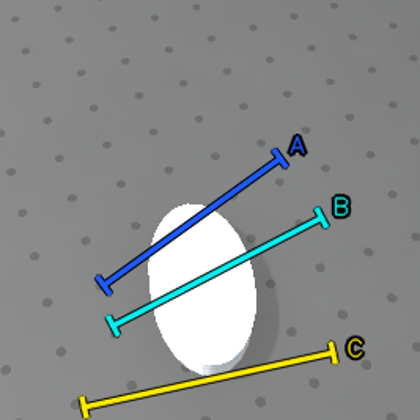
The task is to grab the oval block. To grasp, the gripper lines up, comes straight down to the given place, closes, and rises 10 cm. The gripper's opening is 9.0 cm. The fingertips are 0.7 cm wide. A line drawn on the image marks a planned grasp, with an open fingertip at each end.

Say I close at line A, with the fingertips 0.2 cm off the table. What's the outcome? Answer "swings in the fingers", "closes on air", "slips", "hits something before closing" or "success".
slips
